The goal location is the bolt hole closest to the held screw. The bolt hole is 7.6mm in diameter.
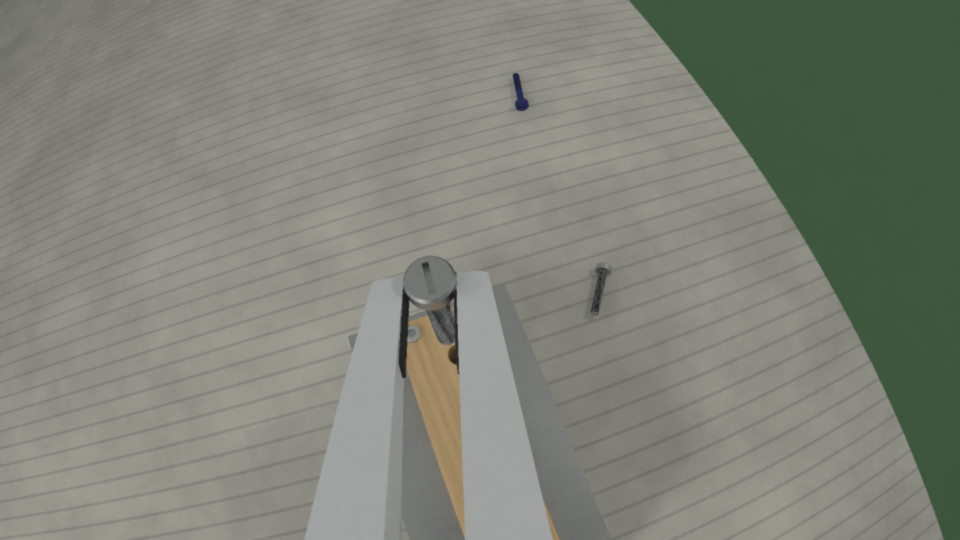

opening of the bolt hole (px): [458, 354]
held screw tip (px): [447, 335]
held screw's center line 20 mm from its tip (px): [438, 308]
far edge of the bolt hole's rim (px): [456, 344]
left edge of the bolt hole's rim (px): [447, 356]
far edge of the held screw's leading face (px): [445, 325]
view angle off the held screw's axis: 20°
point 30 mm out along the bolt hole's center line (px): [451, 320]
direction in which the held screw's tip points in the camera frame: [0.05, 0.44, 0.90]
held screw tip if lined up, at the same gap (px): [449, 310]
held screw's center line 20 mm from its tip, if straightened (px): [440, 305]
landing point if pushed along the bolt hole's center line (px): [457, 375]

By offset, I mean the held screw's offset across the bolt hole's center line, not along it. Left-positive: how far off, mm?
2.1 mm

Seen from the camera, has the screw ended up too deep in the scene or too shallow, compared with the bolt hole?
Too shallow

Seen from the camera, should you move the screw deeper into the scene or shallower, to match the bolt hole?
Deeper

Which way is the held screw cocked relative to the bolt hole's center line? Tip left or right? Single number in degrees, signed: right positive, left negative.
+1
